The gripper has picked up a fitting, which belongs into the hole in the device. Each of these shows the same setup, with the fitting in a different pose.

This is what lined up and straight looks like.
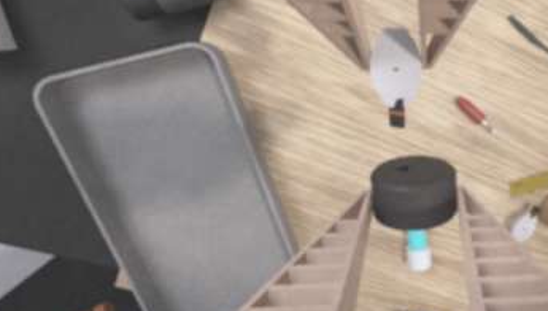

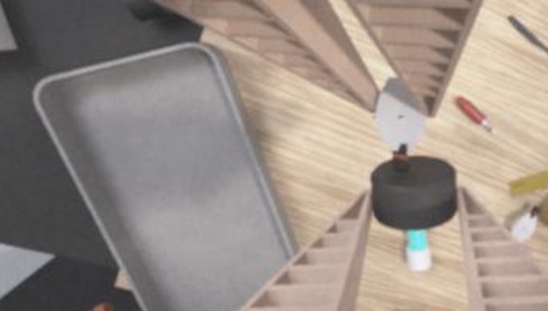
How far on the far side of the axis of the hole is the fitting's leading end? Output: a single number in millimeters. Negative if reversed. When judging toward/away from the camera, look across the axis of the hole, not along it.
0
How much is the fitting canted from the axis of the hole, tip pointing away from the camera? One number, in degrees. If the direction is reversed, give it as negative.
2
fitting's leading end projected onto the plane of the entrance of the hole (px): (402, 169)

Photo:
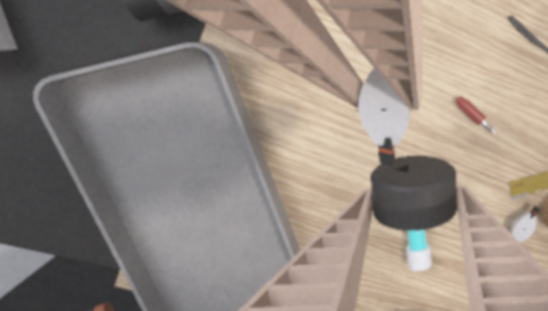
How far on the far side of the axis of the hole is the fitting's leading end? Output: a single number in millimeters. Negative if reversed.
-2
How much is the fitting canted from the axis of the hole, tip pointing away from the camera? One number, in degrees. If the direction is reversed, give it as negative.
0
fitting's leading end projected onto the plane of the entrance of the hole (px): (389, 171)

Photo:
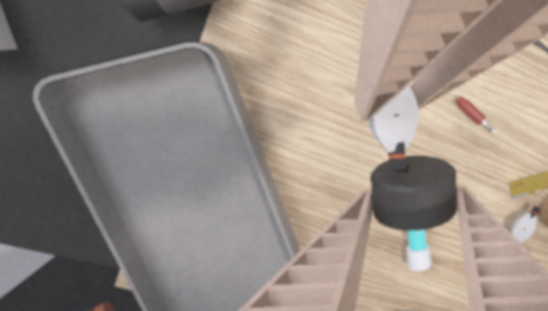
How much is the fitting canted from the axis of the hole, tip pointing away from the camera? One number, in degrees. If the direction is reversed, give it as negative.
0
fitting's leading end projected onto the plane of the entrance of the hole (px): (398, 168)

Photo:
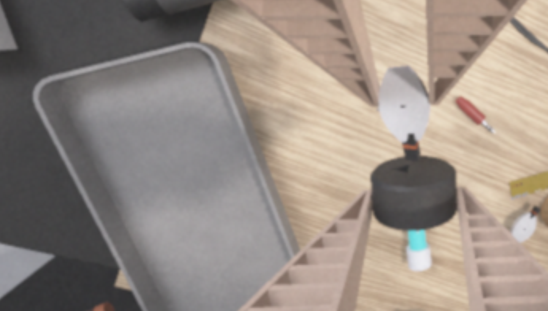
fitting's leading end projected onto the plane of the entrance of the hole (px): (415, 168)

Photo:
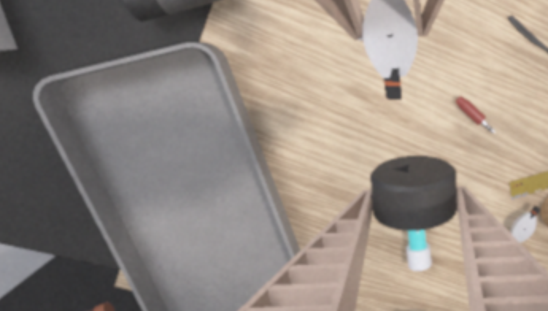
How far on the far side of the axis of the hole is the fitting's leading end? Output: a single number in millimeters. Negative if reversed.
-4
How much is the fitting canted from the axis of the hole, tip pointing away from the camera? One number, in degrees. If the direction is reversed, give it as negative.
-2
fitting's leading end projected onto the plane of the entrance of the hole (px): (401, 173)

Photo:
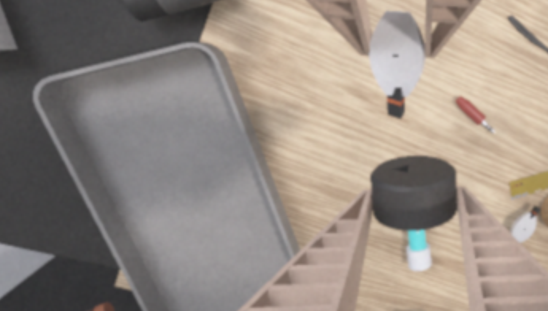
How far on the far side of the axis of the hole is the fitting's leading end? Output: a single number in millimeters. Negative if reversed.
-6
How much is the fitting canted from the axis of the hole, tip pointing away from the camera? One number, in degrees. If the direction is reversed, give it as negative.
3
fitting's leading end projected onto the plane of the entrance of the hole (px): (401, 175)
